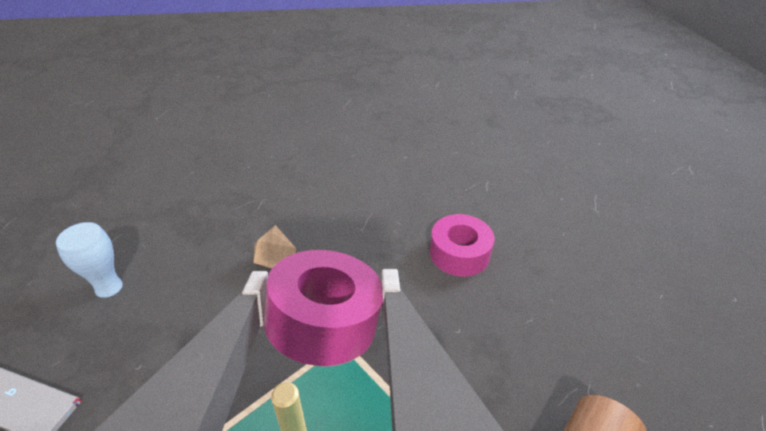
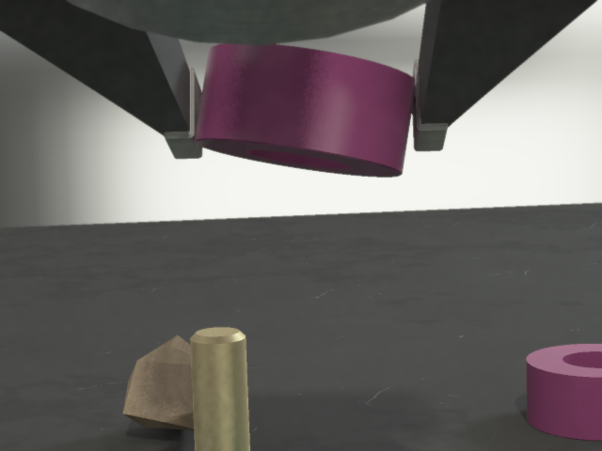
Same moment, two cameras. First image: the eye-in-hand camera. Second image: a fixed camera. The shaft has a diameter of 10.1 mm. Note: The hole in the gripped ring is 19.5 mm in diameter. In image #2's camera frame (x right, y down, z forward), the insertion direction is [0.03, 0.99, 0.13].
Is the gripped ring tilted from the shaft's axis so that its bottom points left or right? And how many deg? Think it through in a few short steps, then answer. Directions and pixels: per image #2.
Bottom at [298, 159]
10 mm back along its center line: [306, 106]
If it were straight, that would be at [296, 105]
The difference has a component of 10.4 px right
At about 5.39 px/mm, that's 10.4 / 5.39 = 1.9 mm
Its top leans asin(1.9 / 10) = 11° that way, so its bottom points left
=> Left, 11°
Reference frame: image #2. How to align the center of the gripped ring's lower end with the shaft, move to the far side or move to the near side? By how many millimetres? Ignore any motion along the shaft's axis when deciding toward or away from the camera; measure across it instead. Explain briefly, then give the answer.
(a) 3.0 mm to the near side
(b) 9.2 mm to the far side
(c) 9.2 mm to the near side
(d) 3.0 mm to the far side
Image #2: bottom at [298, 159], shaft at [217, 331]
Image #1: bottom at [320, 322], shaft at [284, 393]
Let g be the gap along the axis, d the offset away from image #2's camera, and s the offset to the right in image #2
s ≈ 16.0 mm
In image #2 it looks 31.2 mm out along the axis: 0.98 g + 0.21 d - 0.01 s = 31.2
In image #1 it looks 18.6 mm out along the axis: 0.49 g + 0.84 d - 0.24 s = 18.6
Solving: g = 30.0 mm, d = 9.2 mm
=> c
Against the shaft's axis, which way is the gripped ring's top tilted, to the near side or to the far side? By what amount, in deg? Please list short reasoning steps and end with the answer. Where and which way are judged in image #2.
If it were straight, the gripped ring would be seen about 85° from end-on
It's seen about 95° from end-on
Its top leans 95 - 85 = 10° to the far side, so its bottom points to the near side
=> Far side, 10°
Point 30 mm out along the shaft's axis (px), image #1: [272, 349]
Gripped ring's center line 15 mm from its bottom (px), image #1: [325, 290]
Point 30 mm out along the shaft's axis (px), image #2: [210, 167]
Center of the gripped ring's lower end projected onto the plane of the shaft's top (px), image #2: [303, 318]
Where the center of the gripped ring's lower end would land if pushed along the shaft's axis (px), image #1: [326, 367]
